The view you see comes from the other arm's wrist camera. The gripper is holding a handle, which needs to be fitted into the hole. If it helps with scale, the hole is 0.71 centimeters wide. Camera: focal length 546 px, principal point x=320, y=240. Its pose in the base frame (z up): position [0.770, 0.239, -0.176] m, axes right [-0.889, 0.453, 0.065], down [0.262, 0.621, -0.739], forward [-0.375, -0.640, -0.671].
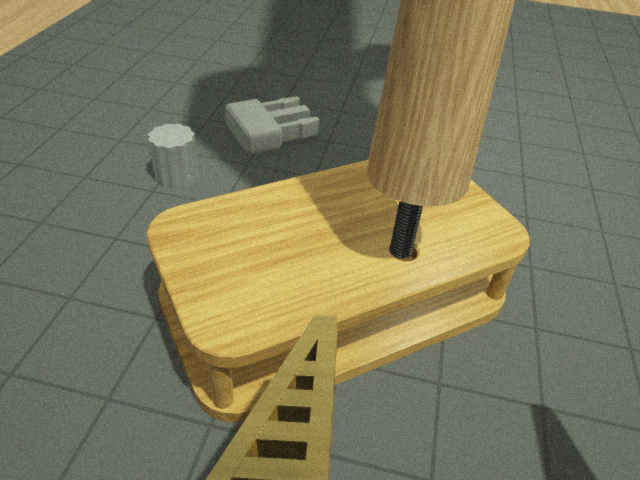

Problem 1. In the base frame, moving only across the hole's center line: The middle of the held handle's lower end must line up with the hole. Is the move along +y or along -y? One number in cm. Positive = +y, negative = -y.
0.0
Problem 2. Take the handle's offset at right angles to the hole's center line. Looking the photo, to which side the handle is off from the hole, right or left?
Left
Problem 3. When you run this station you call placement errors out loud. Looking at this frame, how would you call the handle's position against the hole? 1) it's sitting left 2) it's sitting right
1
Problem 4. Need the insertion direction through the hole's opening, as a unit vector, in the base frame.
[0.00, 0.00, -1.00]
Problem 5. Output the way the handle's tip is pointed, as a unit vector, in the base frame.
[0.04, 0.05, -1.00]
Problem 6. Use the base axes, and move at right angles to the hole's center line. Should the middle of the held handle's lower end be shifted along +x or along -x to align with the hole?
-x
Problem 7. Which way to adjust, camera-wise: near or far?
Far.
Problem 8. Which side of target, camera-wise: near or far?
Near.
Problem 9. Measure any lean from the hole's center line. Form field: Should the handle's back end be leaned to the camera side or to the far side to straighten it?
The back end should be leaned 4° to the camera side.
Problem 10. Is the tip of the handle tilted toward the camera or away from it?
toward
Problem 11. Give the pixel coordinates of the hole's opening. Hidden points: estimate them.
x=404, y=250
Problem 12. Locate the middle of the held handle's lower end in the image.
x=400, y=251
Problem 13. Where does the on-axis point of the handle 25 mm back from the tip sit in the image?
x=419, y=168
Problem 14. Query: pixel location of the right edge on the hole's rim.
x=417, y=253
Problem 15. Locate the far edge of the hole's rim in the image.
x=406, y=241
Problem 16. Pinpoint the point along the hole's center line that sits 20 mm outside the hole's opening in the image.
x=418, y=188
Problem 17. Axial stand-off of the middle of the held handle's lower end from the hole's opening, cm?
0.0 cm
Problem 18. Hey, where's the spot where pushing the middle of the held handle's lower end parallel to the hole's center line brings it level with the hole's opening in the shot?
x=400, y=252
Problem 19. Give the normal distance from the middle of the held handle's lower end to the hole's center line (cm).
0.1
